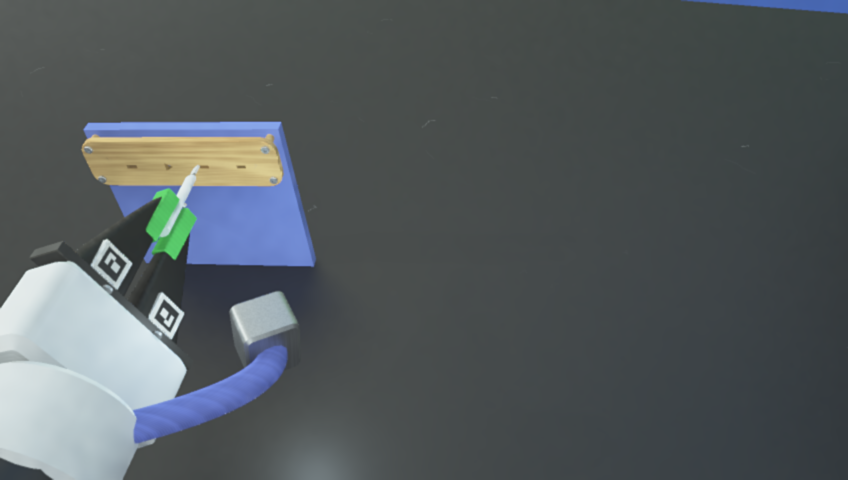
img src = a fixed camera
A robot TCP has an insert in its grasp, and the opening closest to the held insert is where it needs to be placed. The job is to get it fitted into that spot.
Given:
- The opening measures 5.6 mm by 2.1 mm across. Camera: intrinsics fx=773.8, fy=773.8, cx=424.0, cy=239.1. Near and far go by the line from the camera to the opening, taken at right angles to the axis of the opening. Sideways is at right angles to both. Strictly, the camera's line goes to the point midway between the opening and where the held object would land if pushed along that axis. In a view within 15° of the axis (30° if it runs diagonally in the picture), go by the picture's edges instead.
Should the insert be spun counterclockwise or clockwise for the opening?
Clockwise
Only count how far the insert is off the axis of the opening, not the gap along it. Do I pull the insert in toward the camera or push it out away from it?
Push it out away from the camera, 5 mm.
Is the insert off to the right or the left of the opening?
It's off to the left.
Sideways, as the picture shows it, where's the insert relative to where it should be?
Too far left
